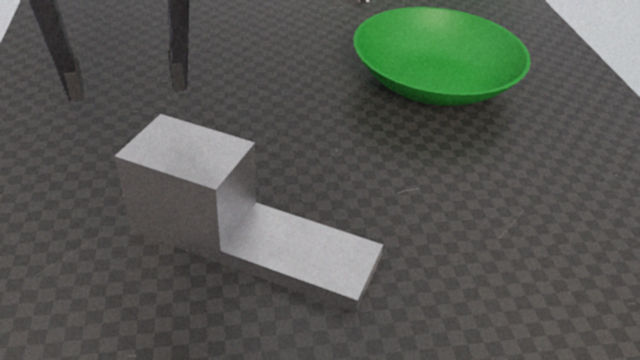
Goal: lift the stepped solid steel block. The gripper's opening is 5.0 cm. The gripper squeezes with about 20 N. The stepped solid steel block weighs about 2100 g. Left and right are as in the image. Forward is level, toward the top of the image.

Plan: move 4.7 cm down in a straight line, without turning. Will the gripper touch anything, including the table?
Yes.
